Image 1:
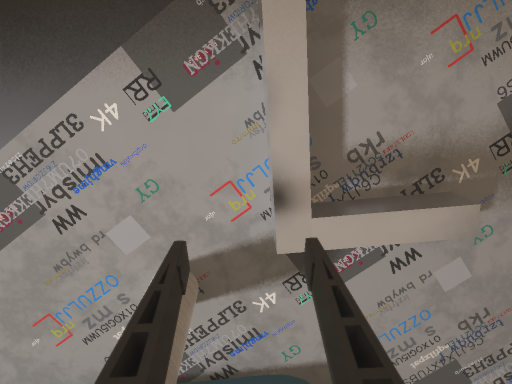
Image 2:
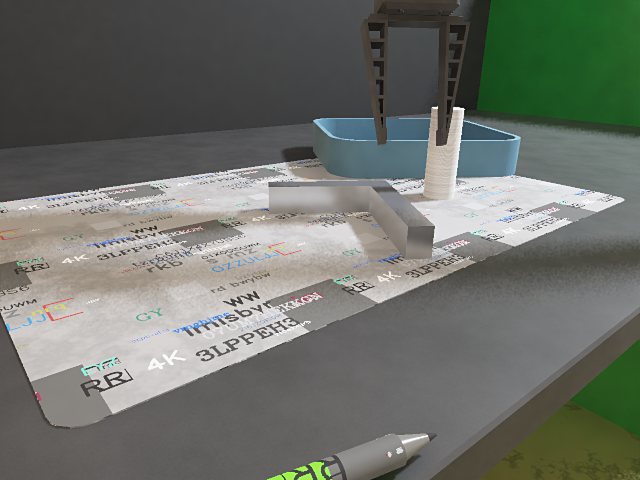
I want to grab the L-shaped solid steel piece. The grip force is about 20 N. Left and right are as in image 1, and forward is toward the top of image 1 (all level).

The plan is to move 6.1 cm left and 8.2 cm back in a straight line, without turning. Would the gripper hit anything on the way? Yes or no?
Yes
